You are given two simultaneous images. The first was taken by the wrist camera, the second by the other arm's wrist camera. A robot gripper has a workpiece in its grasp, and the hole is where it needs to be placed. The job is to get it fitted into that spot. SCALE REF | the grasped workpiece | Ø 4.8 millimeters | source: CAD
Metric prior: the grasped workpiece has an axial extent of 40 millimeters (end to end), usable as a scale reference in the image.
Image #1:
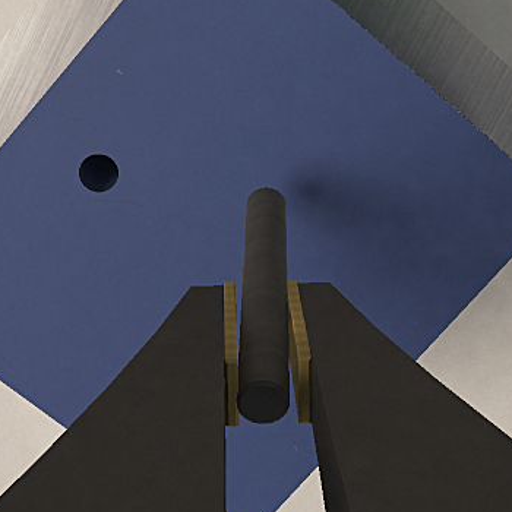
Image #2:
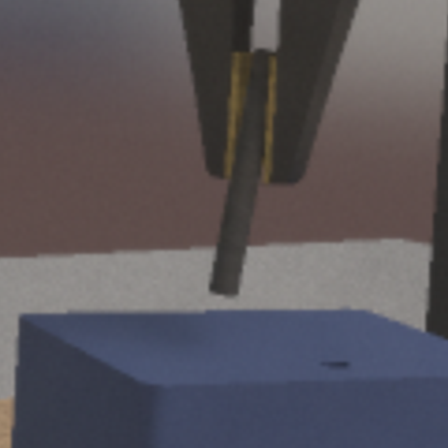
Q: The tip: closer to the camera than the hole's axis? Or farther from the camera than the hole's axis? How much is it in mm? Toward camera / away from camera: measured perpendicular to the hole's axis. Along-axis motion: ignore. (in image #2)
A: farther, 10 mm
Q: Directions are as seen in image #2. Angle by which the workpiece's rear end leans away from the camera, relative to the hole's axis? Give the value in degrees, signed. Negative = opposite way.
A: +9
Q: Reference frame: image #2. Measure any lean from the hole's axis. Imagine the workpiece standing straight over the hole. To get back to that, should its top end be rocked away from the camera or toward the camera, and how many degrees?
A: Toward the camera, 9 degrees.
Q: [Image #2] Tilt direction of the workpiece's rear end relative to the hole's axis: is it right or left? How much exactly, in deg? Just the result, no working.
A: right, 7°
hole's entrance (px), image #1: [98, 173]
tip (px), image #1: [266, 203]
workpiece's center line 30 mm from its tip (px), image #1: [264, 342]
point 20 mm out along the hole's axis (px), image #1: [79, 218]
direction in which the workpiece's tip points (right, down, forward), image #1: [-0.02, -0.41, 0.91]
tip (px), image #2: [222, 295]
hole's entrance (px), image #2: [335, 364]
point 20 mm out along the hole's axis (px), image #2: [344, 236]
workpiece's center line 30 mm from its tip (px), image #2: [257, 110]
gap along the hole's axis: 8 mm
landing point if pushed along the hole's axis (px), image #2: [219, 345]
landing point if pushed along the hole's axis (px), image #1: [263, 186]
